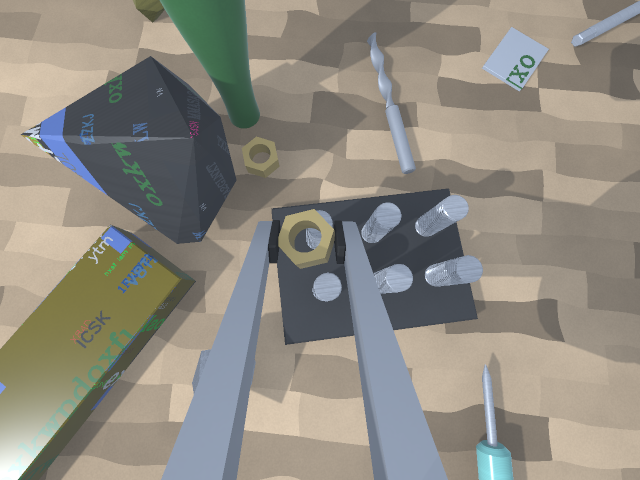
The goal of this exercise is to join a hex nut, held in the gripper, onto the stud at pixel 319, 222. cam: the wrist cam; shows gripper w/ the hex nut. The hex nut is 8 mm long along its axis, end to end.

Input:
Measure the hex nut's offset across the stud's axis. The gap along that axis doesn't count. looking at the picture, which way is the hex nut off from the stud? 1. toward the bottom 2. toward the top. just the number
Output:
1
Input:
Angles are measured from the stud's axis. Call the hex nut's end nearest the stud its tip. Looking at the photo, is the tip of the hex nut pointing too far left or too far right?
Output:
It's pointing too far right.
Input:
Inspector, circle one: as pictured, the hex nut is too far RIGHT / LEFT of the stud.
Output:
Left
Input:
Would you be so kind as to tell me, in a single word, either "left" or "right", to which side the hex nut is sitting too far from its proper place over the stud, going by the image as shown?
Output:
left
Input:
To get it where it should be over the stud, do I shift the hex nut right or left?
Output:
right
